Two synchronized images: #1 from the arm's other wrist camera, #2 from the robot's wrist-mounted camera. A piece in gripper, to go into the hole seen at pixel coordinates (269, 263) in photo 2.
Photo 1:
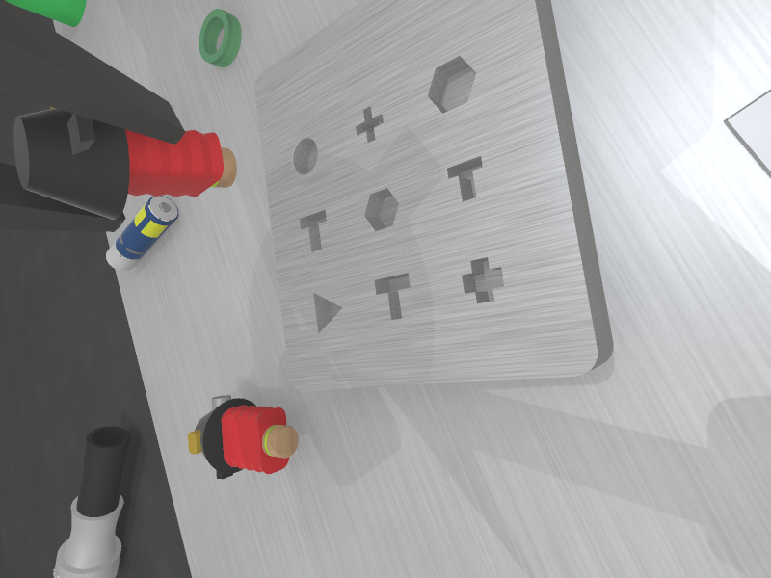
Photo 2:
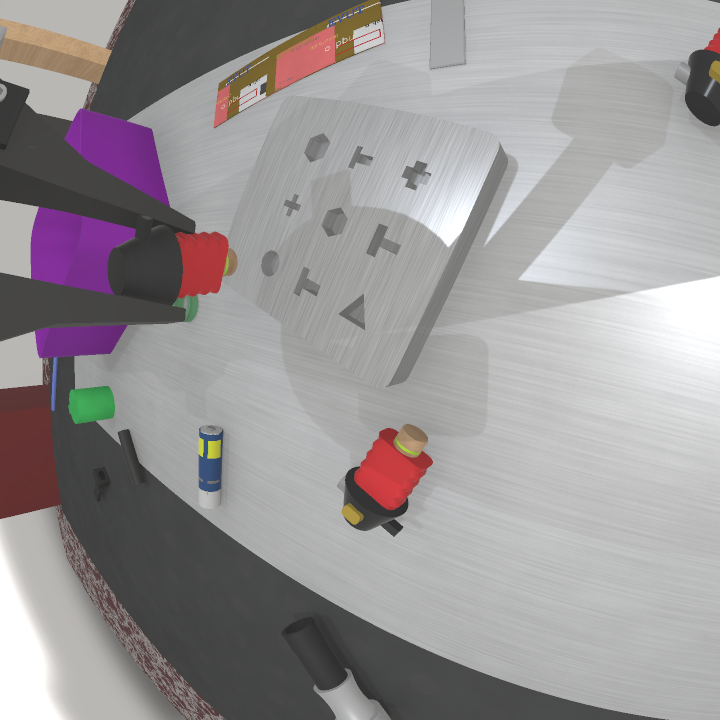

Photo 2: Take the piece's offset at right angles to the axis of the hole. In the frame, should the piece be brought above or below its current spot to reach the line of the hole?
Above
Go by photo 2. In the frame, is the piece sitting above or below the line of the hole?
Below
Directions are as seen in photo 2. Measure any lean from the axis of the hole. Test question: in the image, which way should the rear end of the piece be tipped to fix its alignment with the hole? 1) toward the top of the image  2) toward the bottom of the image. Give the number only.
1
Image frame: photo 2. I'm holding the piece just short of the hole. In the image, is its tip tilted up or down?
Up
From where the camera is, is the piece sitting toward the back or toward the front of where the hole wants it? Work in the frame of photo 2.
front
